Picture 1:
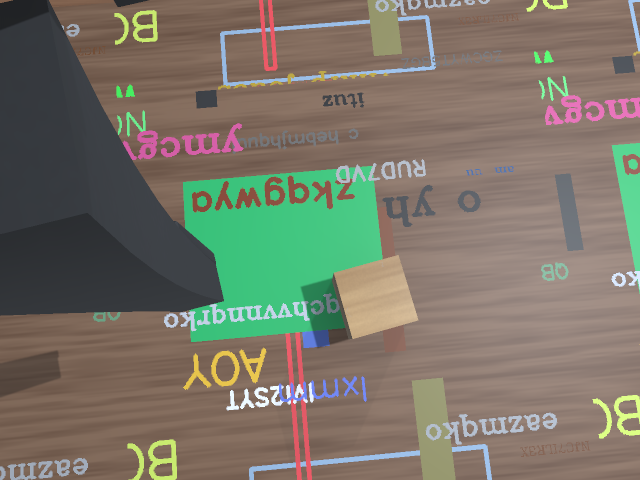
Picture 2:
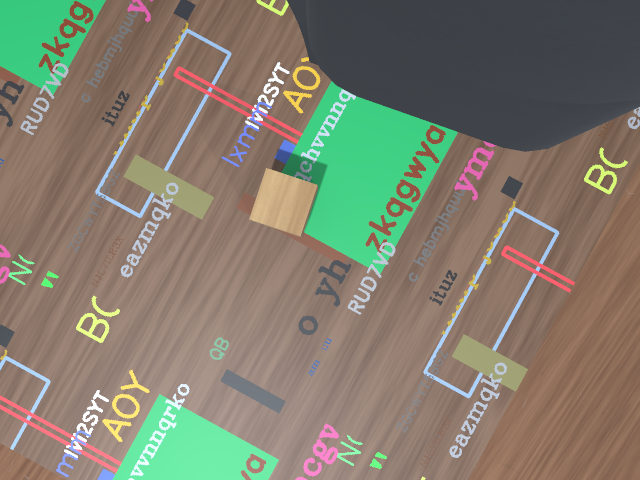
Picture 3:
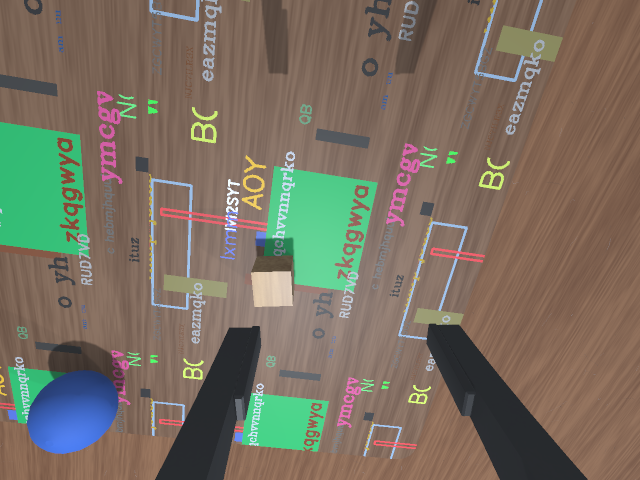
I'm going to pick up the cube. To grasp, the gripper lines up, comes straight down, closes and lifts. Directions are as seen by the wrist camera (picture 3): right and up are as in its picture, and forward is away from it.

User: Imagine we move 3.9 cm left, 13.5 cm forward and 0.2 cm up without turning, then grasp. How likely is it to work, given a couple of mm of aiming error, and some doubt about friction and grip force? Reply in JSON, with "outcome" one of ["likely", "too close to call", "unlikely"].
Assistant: {"outcome": "likely"}

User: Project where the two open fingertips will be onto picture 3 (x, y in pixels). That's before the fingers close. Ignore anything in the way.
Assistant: (237, 279) and (313, 279)

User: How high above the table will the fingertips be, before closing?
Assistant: 0.8 cm

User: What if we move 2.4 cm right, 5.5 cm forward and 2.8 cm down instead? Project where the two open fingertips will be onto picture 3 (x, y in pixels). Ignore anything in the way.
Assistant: (332, 363) and (442, 361)

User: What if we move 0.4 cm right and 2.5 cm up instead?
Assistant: (273, 255) and (439, 254)

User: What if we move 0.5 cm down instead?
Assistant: (260, 349) and (426, 347)

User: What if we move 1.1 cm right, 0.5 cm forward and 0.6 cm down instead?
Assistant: (296, 348) and (454, 346)
